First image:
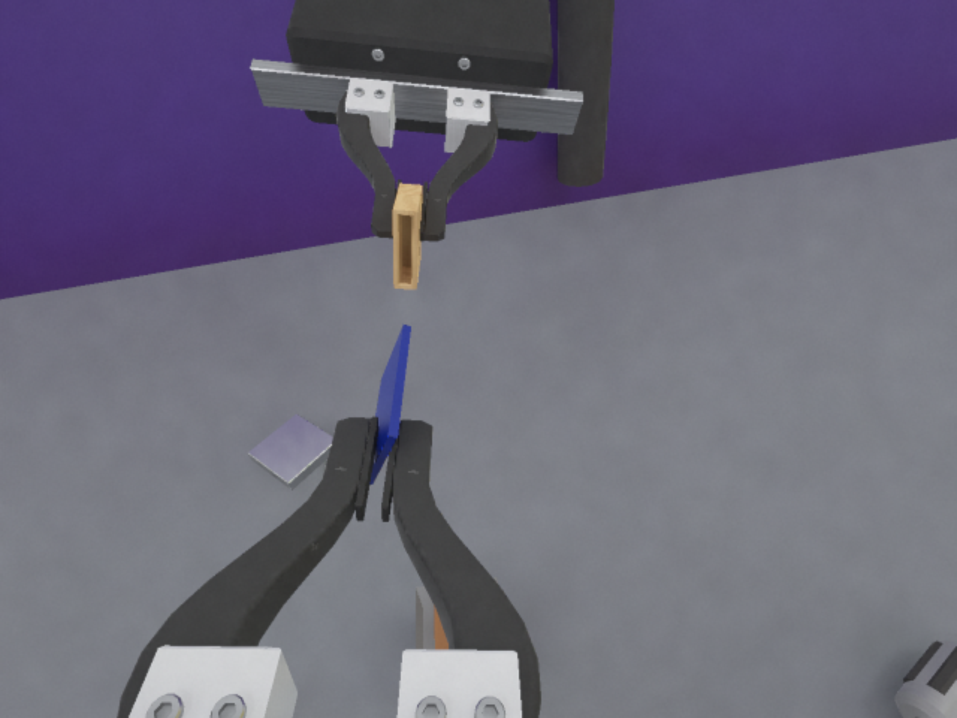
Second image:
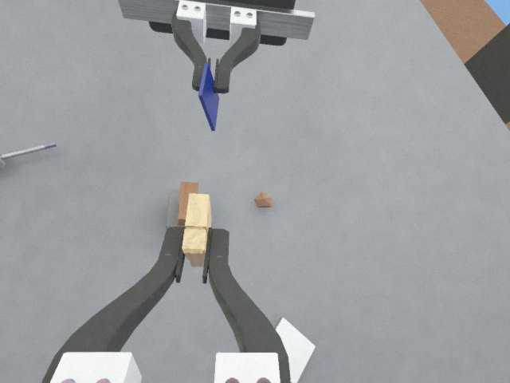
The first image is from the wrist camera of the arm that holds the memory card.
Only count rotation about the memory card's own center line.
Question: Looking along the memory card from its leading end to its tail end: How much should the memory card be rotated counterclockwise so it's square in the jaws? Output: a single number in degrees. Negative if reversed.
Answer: -16

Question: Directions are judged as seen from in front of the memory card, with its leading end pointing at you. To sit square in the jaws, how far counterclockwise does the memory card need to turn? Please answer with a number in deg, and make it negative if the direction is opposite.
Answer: -16

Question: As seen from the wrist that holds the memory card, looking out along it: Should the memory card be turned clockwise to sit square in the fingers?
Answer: No
